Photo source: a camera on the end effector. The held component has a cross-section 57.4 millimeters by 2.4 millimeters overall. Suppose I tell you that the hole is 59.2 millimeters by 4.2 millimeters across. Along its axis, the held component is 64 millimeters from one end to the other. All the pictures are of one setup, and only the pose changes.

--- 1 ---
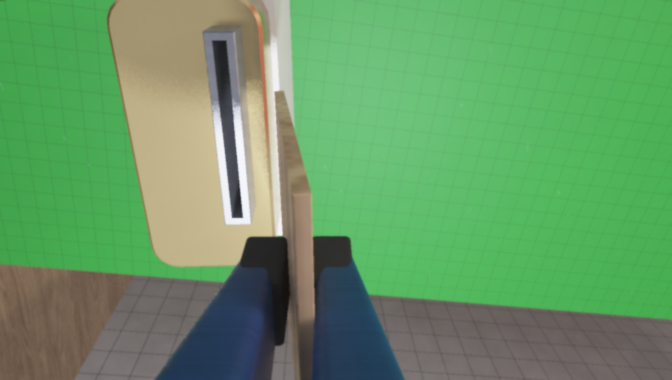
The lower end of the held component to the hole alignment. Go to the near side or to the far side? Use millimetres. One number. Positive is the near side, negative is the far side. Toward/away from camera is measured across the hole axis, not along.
1
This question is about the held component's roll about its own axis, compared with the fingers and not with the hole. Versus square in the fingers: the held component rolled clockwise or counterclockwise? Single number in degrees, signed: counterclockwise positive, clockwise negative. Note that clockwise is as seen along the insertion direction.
0
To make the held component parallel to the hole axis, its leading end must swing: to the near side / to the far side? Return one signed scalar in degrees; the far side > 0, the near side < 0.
-4
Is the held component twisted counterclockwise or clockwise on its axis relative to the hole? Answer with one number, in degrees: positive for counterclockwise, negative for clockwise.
0
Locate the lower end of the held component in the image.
(284, 195)
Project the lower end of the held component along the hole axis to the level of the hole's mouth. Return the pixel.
(289, 158)
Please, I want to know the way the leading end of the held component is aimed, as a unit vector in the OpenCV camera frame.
[-0.16, -0.39, 0.91]

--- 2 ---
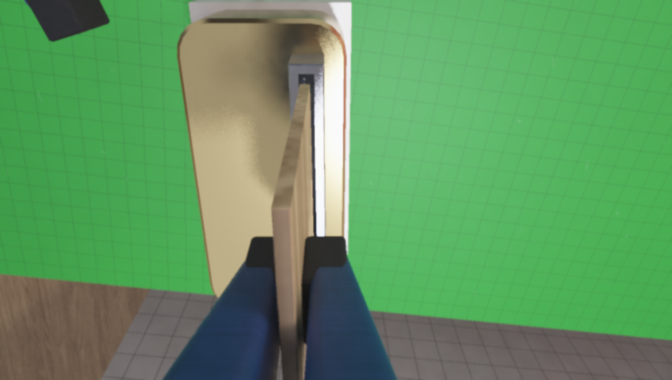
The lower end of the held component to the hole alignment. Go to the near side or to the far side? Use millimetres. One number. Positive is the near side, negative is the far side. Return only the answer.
0
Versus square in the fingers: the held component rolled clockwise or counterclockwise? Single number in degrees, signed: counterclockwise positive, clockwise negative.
0
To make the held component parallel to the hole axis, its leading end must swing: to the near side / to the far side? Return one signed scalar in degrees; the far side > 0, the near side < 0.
0
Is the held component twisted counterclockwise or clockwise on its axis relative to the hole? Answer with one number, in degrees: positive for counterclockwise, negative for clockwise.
0
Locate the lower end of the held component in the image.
(307, 189)
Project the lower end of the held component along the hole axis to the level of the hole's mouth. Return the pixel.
(308, 177)
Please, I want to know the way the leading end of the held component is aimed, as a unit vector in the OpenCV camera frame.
[-0.01, -0.44, 0.90]

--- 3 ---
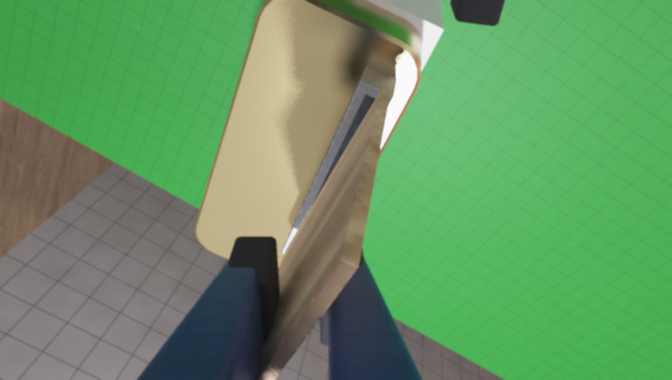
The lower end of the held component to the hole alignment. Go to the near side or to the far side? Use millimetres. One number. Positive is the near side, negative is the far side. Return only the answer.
-7
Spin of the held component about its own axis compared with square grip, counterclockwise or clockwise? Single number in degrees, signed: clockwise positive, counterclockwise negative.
27
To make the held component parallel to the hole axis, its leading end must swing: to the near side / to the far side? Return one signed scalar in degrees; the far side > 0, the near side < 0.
-1
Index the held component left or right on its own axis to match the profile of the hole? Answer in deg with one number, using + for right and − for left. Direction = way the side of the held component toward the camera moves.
-4
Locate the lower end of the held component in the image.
(332, 179)
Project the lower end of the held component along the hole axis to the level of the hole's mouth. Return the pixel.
(336, 167)
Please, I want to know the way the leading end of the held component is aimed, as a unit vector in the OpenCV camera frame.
[0.16, -0.51, 0.85]

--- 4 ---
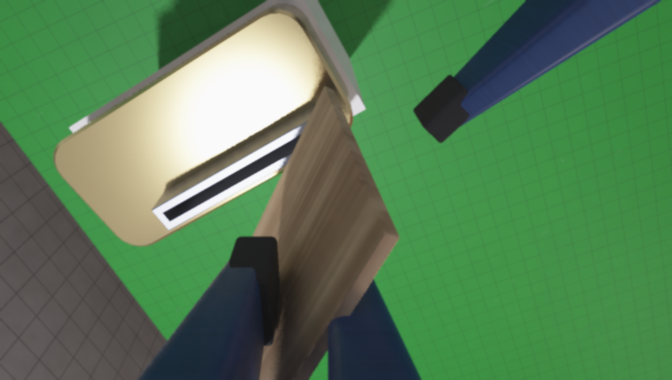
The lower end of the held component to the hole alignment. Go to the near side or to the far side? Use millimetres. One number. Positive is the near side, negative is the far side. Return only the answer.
-13
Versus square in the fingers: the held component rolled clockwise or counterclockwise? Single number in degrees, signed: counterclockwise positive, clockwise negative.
-26
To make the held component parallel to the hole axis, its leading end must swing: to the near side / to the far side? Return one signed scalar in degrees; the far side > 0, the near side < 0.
1
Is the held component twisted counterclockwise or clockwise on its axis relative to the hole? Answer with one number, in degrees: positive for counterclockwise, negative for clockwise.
34
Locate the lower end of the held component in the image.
(282, 182)
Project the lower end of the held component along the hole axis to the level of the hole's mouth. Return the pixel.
(288, 151)
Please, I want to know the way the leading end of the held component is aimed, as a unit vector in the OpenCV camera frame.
[-0.14, -0.48, 0.86]

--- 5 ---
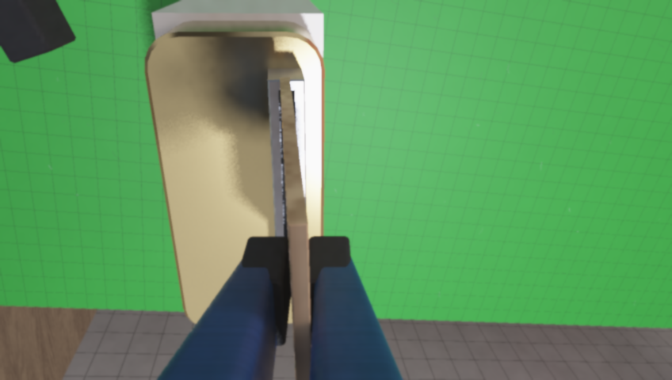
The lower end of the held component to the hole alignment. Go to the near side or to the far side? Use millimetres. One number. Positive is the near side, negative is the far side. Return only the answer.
-5
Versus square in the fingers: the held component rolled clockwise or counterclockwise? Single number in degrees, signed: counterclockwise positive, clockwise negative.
0
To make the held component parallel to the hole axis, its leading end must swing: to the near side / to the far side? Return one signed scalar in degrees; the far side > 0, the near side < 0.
3
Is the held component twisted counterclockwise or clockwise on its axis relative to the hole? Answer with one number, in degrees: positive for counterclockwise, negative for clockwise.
1
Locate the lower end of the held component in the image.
(289, 182)
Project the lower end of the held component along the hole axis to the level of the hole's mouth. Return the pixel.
(289, 179)
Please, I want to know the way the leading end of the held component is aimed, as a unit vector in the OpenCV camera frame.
[-0.12, -0.49, 0.86]

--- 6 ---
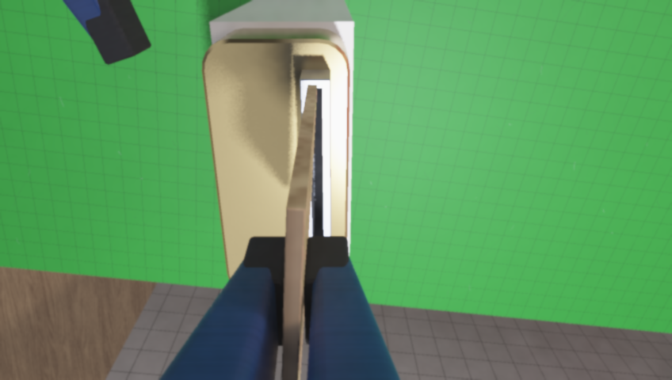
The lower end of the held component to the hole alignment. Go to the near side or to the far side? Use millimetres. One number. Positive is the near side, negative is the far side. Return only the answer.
-8
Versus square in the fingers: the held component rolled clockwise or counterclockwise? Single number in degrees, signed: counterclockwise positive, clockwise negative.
-4
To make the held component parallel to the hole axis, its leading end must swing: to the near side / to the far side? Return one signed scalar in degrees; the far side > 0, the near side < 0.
0
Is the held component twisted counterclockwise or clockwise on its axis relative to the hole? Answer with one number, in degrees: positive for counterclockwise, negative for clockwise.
-4
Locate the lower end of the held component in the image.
(307, 189)
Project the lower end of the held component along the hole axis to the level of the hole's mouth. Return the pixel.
(310, 155)
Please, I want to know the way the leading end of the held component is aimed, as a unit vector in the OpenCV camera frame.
[-0.01, -0.44, 0.90]

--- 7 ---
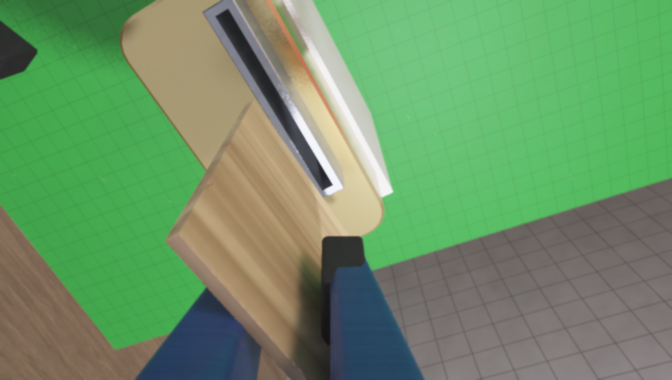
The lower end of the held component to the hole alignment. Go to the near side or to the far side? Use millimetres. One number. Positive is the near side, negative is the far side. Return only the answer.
15
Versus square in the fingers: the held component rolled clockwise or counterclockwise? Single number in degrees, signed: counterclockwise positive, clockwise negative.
31
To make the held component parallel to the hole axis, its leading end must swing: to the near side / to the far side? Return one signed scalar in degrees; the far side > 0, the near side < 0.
0
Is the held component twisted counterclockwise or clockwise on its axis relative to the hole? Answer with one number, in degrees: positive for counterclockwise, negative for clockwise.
3
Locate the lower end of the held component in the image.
(311, 189)
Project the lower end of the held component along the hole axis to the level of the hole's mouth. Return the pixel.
(313, 163)
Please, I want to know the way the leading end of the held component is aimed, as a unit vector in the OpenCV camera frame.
[-0.01, -0.44, 0.90]

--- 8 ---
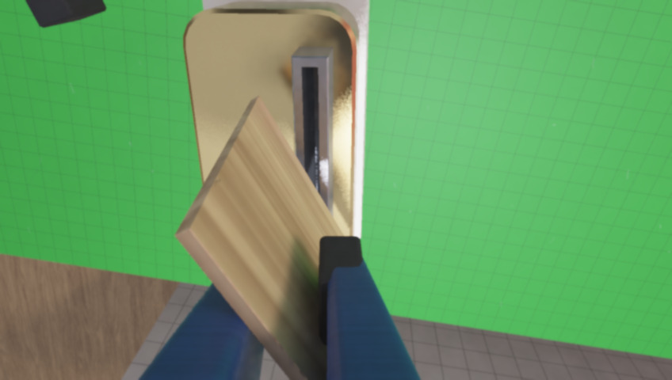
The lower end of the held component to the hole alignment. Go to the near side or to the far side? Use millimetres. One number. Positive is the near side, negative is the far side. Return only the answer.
3
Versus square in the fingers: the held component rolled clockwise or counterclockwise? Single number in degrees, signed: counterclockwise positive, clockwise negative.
28
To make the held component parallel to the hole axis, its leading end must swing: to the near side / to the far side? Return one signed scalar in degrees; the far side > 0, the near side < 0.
-1
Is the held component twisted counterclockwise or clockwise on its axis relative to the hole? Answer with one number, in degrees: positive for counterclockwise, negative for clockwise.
28
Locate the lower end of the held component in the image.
(311, 189)
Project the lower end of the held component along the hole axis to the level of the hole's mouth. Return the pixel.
(312, 185)
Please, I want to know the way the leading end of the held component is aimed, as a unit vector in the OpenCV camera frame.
[-0.01, -0.44, 0.90]
